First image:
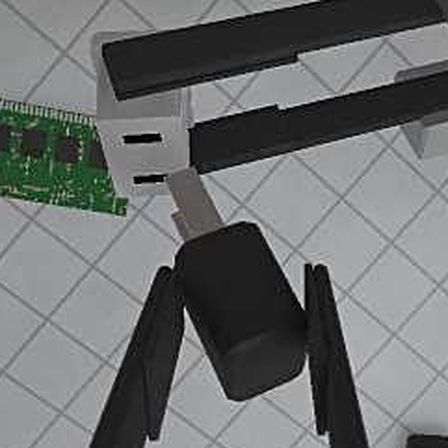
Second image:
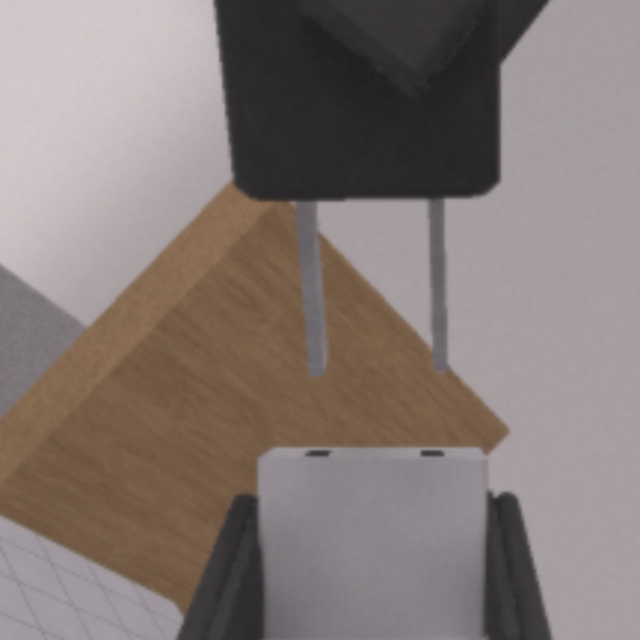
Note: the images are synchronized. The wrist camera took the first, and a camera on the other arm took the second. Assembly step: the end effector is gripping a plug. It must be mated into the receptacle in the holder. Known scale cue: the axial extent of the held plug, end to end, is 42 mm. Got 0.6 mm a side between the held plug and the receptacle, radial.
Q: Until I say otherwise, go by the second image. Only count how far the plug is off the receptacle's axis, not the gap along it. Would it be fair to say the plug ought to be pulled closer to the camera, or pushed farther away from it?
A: pushed

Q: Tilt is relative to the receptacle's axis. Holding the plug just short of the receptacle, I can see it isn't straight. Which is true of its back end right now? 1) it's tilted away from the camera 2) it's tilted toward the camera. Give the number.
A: 2

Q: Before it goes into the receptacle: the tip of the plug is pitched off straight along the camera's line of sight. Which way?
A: Away from the lens

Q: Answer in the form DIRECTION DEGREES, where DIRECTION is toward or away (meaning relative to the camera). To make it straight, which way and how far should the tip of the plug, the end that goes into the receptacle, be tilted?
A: toward 18.8

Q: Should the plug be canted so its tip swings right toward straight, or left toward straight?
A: Left

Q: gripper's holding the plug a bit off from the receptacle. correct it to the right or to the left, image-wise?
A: to the left
